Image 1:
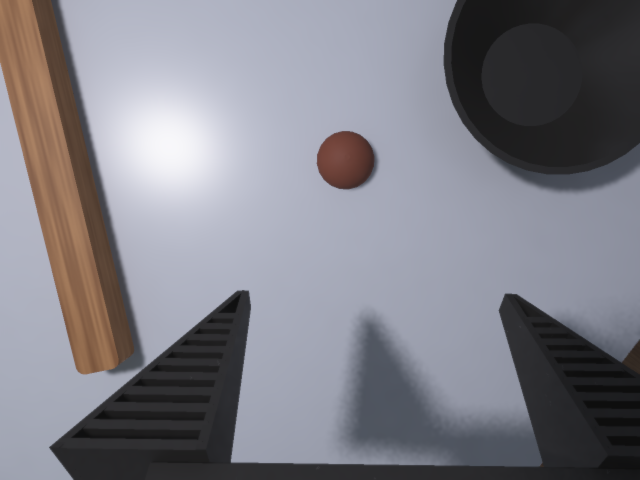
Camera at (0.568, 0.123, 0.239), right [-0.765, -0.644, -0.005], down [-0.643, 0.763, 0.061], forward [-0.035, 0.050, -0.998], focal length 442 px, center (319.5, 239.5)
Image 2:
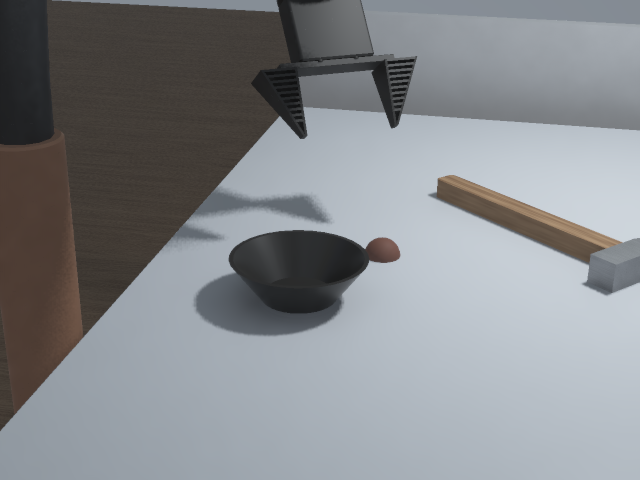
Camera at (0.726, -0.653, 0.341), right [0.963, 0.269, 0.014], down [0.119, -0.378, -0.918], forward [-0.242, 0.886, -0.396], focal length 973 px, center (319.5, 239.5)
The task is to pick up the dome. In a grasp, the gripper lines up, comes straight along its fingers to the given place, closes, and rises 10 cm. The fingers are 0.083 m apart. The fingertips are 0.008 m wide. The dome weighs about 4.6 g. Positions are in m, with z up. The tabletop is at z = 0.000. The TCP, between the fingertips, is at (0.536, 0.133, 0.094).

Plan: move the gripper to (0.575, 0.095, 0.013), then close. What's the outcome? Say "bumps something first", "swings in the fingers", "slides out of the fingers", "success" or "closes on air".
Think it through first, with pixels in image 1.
Open fingertips: (265, 162) and (429, 163)
Their height above the table: 0.013 m
Way in: clear.
The fingers overlap it by 0.003 m from their tips.
They meet a corner or a slope.
That's too steep for friction to hold.
Answer: slides out of the fingers

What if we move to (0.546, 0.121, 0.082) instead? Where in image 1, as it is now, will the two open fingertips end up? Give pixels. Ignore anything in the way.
(256, 247) and (490, 249)

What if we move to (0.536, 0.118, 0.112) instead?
(273, 271) and (561, 274)

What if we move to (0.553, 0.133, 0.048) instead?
(239, 252) and (431, 255)

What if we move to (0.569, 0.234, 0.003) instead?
(113, 367) and (265, 369)
